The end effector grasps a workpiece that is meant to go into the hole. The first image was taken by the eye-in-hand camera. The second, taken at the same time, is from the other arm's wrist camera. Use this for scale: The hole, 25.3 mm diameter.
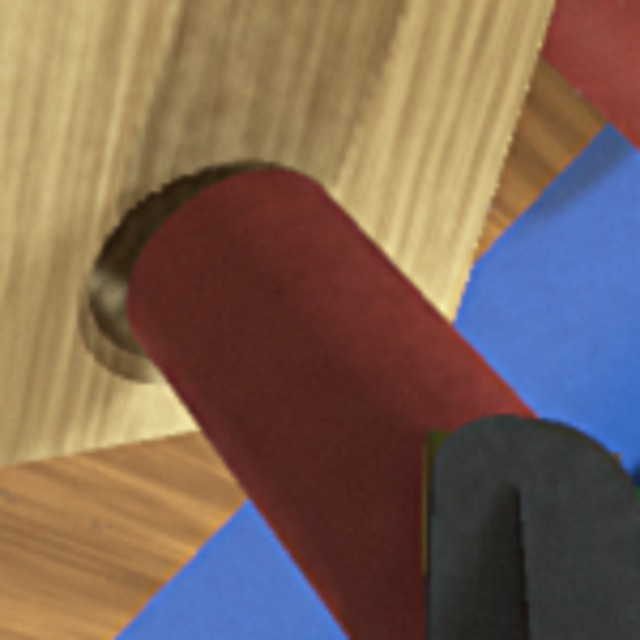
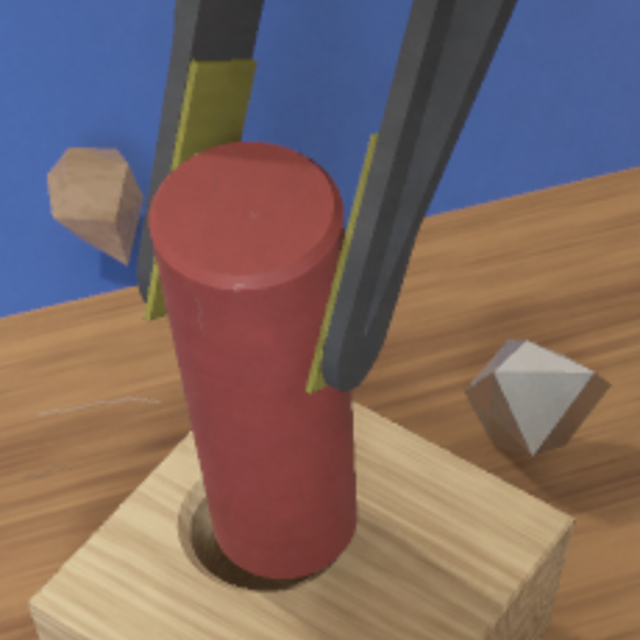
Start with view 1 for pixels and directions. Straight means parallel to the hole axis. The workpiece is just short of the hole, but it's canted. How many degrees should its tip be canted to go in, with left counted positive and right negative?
-4°

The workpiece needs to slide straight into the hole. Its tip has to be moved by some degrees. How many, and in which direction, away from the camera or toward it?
3 degrees, away from the camera.

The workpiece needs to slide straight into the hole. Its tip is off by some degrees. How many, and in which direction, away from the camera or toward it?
3 degrees, toward the camera.

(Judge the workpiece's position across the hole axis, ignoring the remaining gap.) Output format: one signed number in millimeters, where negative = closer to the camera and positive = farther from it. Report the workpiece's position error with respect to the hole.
-3.8
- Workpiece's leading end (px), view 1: (230, 261)
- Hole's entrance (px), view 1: (211, 276)
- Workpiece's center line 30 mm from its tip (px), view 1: (387, 453)
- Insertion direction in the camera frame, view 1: [-0.51, -0.50, 0.70]
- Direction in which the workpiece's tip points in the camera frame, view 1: [-0.58, -0.50, 0.65]
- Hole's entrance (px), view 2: (263, 523)
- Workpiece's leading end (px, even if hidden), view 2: (285, 520)
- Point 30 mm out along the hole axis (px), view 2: (255, 396)
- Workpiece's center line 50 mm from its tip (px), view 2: (257, 303)
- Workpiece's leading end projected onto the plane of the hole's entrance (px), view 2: (285, 534)
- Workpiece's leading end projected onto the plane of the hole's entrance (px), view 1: (217, 241)

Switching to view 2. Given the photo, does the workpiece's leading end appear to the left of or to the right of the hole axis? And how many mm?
Right, 3.8 mm

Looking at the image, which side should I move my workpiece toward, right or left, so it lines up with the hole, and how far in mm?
Left, 3.8 mm

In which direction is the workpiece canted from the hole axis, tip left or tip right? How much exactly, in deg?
Right, 3°
